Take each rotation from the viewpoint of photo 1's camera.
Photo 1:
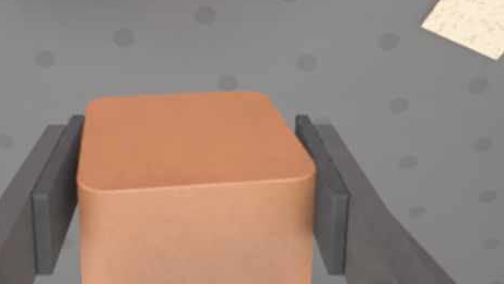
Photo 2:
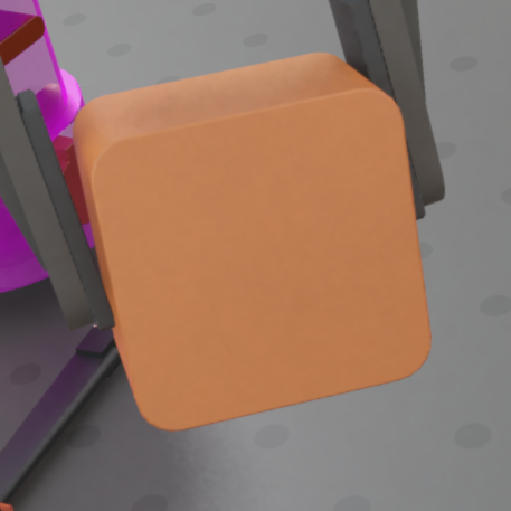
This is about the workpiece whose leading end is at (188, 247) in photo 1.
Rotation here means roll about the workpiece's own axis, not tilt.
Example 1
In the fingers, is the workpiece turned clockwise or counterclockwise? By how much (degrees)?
7.4° counterclockwise
